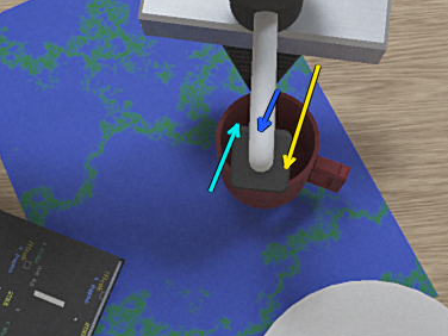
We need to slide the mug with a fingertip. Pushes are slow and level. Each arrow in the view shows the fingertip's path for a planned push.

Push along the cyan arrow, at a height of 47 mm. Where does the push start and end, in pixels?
From [210, 190] to [237, 125]

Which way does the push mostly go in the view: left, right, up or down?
up

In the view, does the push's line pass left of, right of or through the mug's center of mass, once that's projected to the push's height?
Left of it

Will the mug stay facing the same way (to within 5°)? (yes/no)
no
